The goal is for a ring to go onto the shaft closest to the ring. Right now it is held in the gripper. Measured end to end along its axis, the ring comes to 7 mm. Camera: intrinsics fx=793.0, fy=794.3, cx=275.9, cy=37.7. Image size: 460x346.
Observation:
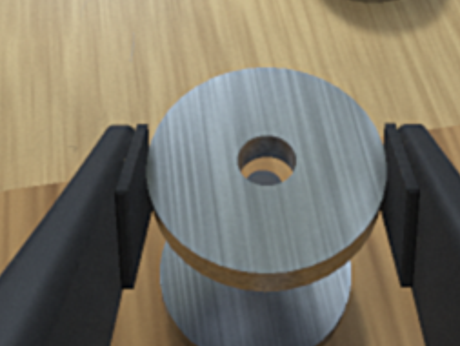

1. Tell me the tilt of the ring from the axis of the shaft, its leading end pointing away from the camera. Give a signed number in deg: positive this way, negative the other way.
-1
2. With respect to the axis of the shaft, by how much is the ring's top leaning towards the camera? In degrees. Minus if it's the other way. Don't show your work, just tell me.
-1
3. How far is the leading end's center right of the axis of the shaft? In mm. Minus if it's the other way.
0.5
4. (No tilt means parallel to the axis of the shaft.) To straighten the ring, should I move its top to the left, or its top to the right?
Top to the right
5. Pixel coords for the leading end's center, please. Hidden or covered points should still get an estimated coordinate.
(266, 181)
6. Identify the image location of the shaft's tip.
(263, 187)
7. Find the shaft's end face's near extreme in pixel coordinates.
(261, 205)
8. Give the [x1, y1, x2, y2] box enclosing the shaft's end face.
[243, 170, 283, 205]
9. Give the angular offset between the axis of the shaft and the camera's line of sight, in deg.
30
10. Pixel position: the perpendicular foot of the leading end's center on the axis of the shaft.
(264, 177)
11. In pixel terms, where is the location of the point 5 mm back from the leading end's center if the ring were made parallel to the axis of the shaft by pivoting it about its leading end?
(268, 166)
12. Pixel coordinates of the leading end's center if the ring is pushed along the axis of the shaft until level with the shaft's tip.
(265, 191)
